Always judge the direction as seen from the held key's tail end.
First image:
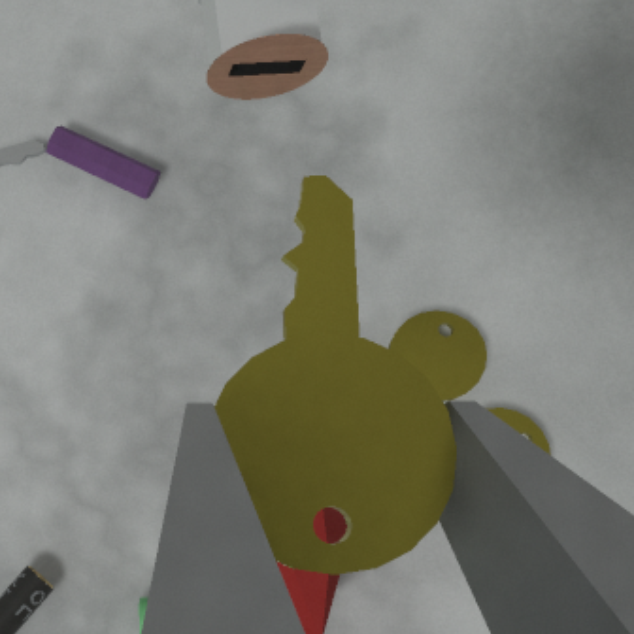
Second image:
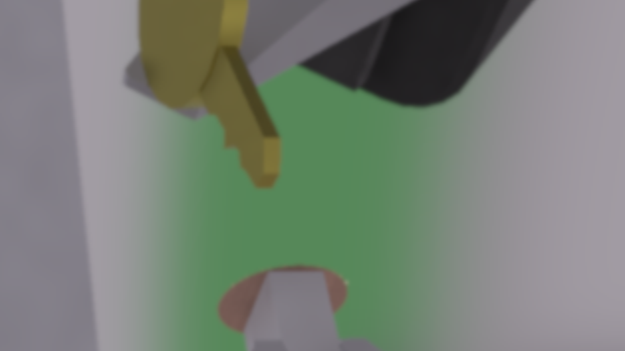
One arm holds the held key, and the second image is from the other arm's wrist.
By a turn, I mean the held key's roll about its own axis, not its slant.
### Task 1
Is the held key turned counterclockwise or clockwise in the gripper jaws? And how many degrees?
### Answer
counterclockwise, 9°

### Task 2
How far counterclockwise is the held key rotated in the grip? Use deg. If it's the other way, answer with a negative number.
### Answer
9
